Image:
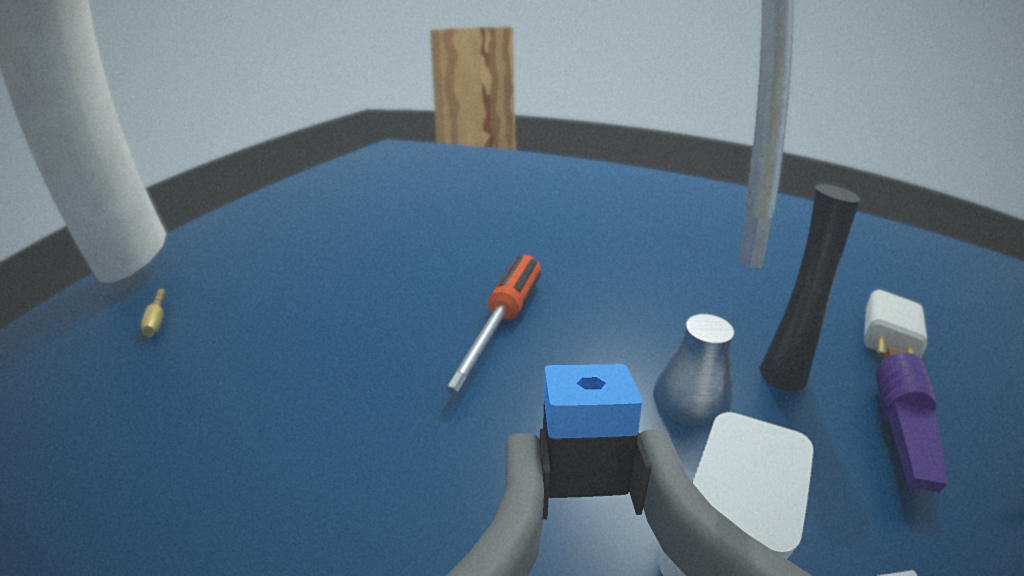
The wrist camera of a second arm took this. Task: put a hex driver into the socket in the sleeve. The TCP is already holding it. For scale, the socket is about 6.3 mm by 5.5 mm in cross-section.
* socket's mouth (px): (591, 383)
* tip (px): (750, 262)
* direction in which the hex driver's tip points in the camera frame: [0.04, 0.88, 0.48]
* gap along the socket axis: 28 mm
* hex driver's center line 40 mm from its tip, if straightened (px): (761, 49)
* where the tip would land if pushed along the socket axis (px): (729, 393)
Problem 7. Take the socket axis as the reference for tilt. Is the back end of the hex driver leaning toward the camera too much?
Yes
